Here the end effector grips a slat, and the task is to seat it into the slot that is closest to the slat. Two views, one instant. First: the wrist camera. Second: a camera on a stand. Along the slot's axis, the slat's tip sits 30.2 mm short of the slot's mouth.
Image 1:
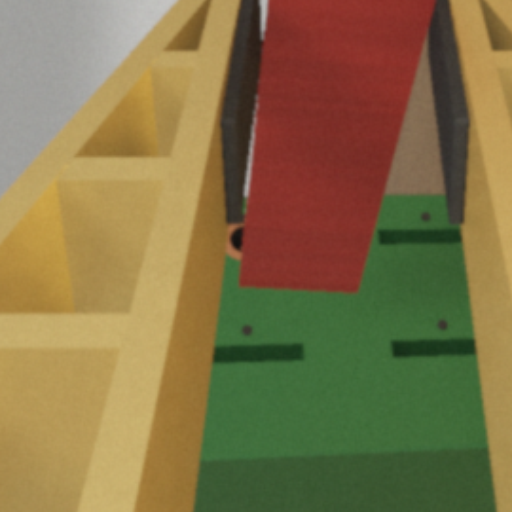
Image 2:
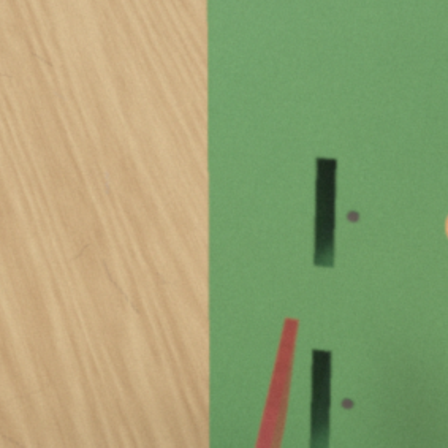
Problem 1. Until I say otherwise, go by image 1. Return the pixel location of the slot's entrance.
(247, 353)
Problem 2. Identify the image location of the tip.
(298, 284)
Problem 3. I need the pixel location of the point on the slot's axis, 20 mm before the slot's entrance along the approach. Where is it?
(255, 304)
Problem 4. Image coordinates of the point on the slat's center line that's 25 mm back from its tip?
(312, 206)
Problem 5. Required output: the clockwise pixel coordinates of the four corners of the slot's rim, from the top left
(190, 346), (303, 343), (304, 360), (190, 364)
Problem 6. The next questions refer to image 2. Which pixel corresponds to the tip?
(285, 370)
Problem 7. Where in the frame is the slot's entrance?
(325, 213)
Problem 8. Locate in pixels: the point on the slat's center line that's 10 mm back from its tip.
(275, 415)
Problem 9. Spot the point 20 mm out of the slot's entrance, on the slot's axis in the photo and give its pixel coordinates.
(307, 293)
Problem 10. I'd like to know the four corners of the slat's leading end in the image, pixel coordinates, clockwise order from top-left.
(285, 316), (299, 318), (285, 423), (272, 421)
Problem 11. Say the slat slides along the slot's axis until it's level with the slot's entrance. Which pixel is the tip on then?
(313, 245)
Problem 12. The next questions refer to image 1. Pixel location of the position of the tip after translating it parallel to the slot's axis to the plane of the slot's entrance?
(282, 361)
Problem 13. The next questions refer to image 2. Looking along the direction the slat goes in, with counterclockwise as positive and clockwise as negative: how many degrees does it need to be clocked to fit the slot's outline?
5°
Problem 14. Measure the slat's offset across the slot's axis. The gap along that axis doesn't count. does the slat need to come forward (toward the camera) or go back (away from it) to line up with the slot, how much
forward, 6.6 mm
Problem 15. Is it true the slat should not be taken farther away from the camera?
Yes
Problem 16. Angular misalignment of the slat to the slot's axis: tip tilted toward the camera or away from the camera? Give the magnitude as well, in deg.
1° away
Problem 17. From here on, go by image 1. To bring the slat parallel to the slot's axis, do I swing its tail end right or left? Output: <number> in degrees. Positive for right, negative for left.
1
